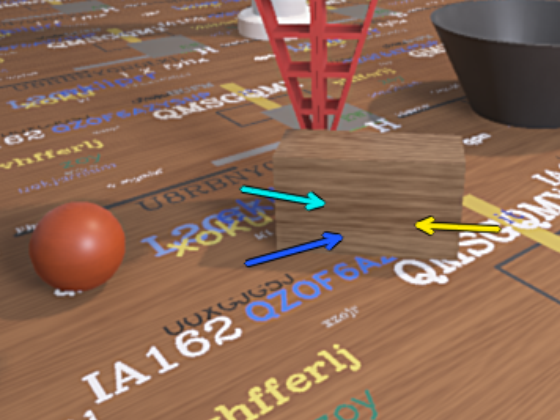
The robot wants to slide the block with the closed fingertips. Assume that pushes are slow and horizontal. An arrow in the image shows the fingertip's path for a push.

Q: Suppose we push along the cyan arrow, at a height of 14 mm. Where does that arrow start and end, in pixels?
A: From [243, 189] to [321, 203]

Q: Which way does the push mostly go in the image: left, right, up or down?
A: right

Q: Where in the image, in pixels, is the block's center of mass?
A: [369, 192]

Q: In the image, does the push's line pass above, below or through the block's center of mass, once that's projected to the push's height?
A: Through it

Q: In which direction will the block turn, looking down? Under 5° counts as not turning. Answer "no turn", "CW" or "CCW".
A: no turn
